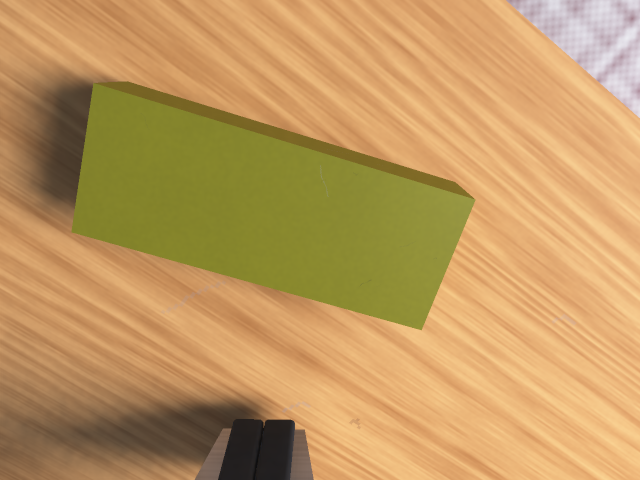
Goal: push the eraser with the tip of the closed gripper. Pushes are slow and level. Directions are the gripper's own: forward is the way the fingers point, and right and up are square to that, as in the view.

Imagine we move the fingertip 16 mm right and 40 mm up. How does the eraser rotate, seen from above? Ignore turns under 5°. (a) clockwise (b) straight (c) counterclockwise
c
